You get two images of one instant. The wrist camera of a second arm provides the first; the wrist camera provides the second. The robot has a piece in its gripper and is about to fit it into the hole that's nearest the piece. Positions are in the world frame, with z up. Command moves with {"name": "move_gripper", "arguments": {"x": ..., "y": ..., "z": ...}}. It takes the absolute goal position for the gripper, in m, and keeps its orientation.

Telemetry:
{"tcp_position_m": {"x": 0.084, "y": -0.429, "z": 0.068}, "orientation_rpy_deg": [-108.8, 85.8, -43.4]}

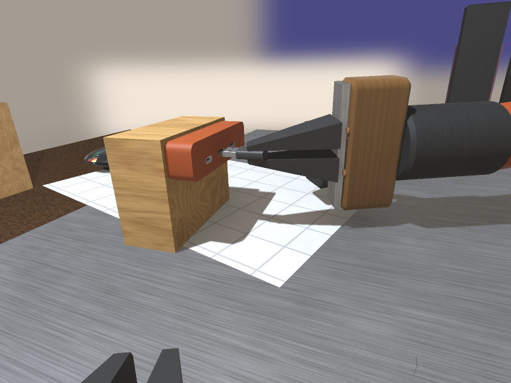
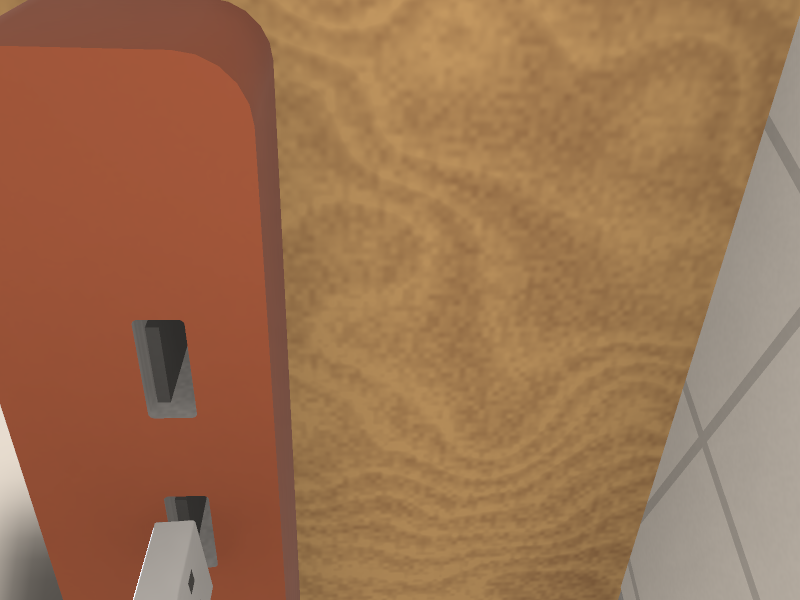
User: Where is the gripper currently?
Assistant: {"x": 0.084, "y": -0.429, "z": 0.068}
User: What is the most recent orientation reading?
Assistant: [-108.8, 85.8, -43.4]
